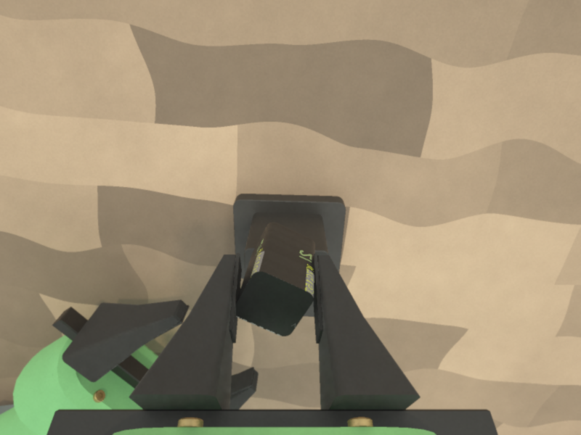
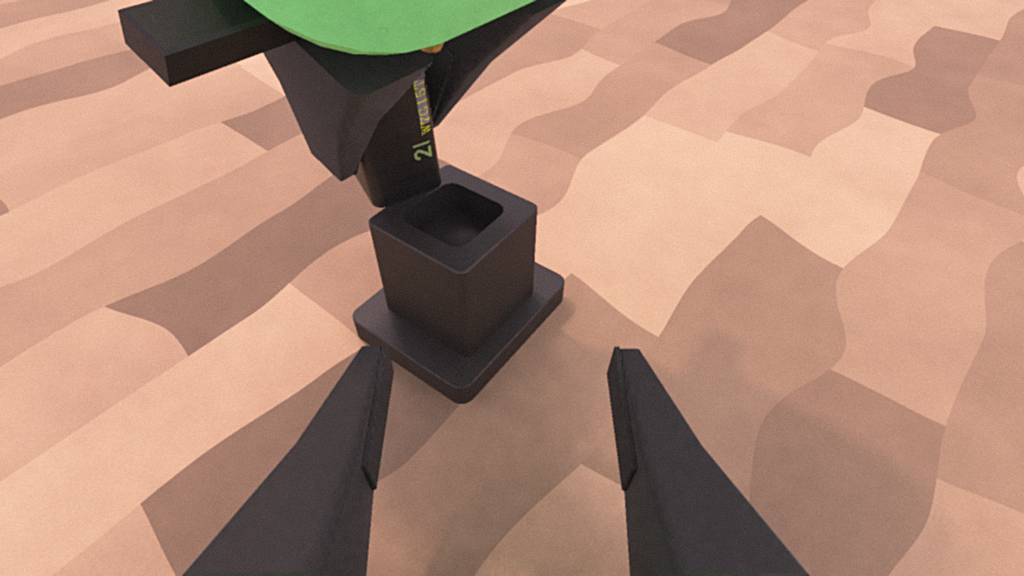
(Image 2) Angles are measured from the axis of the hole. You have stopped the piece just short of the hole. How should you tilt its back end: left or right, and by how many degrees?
Right, 3°
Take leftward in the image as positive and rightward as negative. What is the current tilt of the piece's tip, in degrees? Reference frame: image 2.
-3°
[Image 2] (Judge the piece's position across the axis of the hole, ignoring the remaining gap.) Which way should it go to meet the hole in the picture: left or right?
Right
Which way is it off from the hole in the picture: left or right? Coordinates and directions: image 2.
Left
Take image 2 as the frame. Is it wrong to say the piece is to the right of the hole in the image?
Yes
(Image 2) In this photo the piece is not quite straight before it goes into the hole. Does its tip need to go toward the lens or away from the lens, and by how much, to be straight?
Toward the lens, 3°
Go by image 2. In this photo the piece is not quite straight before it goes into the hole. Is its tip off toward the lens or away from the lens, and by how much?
Away from the lens, 3°
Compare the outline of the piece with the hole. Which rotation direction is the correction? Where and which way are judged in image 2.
Counterclockwise
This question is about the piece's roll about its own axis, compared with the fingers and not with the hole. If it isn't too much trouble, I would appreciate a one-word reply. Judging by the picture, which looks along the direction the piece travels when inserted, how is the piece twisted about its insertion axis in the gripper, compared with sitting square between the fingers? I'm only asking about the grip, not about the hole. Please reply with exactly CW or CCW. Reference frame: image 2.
CW
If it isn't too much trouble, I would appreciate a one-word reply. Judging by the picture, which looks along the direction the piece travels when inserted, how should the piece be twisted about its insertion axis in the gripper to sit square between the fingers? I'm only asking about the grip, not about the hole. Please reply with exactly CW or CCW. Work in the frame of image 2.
CCW
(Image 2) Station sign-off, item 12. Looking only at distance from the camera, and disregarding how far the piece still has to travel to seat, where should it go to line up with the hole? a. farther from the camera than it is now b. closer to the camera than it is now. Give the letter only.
b
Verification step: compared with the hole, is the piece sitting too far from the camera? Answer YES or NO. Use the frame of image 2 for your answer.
YES
